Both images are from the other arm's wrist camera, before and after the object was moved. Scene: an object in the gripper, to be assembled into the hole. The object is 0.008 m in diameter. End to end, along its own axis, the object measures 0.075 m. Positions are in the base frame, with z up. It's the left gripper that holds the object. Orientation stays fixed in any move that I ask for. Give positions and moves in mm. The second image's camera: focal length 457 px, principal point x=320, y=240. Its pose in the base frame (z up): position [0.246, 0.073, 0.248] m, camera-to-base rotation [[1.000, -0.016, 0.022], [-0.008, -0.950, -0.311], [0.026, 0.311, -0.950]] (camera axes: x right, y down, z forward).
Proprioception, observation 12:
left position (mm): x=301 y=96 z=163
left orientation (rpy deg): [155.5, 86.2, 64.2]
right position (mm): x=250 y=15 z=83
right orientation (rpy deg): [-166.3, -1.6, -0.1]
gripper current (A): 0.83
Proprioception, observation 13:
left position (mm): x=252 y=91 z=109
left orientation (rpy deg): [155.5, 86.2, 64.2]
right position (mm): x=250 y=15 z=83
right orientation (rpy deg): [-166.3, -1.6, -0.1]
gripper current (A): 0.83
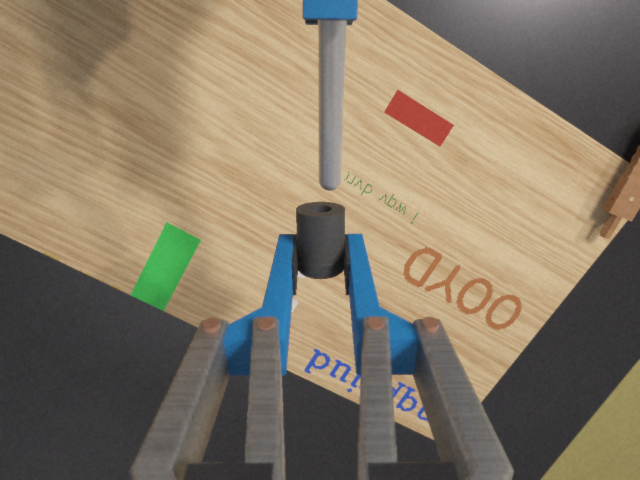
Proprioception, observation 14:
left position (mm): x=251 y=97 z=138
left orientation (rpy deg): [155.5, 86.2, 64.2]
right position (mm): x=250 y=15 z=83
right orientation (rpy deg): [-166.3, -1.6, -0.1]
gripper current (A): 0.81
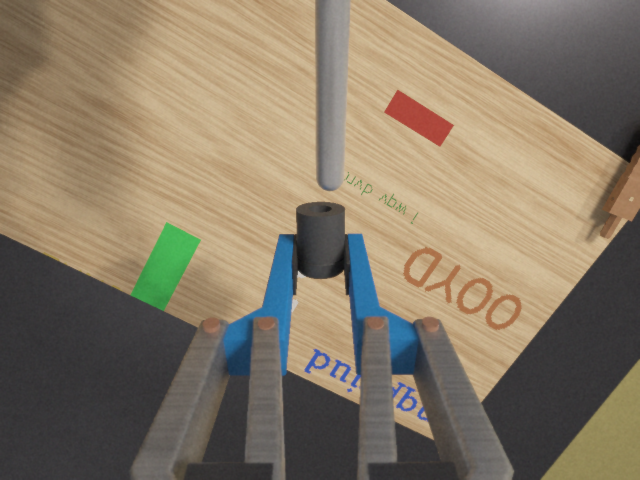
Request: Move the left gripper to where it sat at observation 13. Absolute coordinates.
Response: x=252 y=91 z=109
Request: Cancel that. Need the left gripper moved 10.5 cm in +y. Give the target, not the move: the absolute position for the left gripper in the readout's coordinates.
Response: x=251 y=202 z=138
